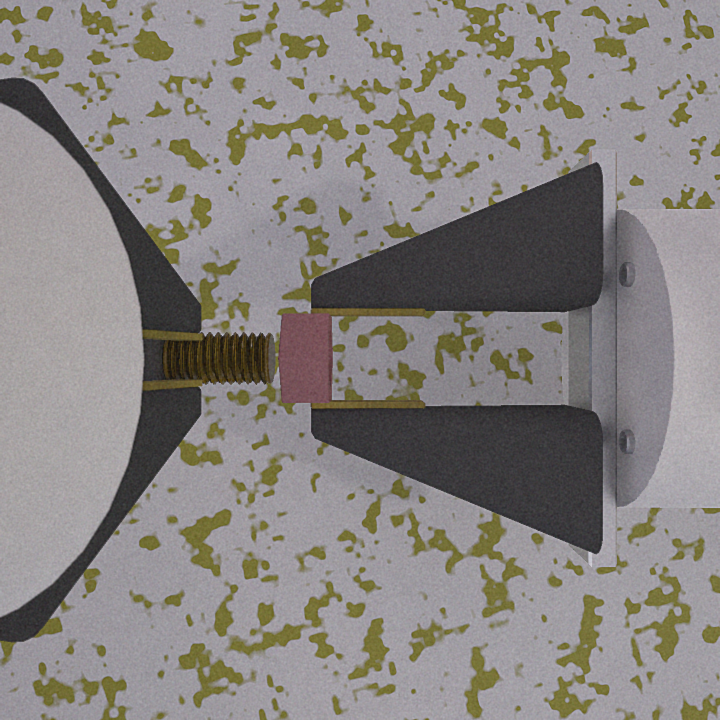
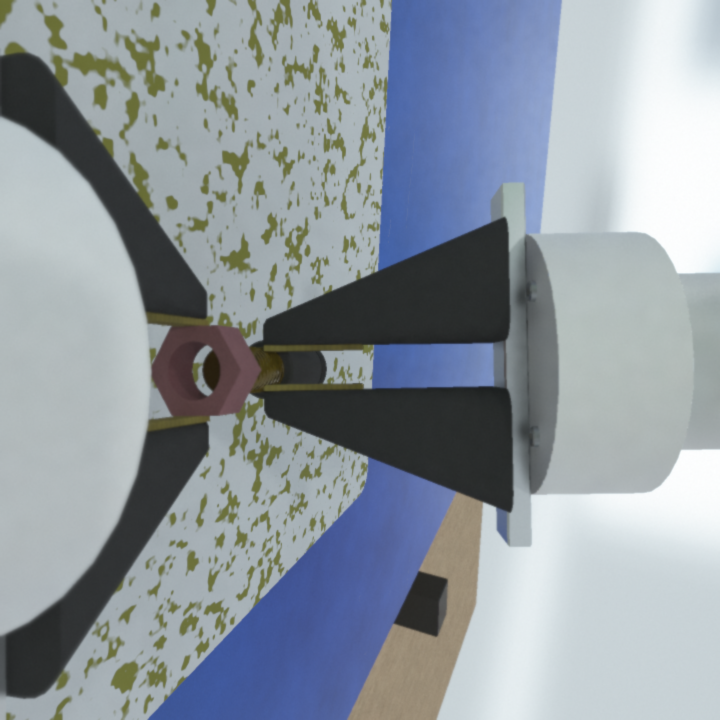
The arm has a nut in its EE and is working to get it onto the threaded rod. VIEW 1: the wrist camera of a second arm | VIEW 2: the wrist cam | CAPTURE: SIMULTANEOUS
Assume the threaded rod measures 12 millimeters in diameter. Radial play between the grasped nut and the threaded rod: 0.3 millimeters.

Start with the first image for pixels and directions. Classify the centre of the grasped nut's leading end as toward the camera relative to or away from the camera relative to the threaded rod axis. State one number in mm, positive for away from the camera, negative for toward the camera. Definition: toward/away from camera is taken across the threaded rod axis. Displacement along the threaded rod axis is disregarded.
0.0
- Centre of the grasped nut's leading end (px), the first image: (284, 358)
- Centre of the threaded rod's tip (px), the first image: (272, 358)
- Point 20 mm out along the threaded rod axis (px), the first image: (361, 358)
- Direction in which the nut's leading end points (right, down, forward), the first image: [-1.00, 0.00, 0.01]
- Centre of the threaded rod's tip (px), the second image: (223, 370)
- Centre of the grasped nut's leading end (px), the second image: (217, 370)
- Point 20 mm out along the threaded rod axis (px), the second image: (175, 371)
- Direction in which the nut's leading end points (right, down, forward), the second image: [0.28, 0.01, 0.96]
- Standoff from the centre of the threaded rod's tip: 2.9 mm
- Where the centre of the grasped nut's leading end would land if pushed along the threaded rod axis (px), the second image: (223, 370)
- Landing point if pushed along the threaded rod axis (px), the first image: (272, 358)
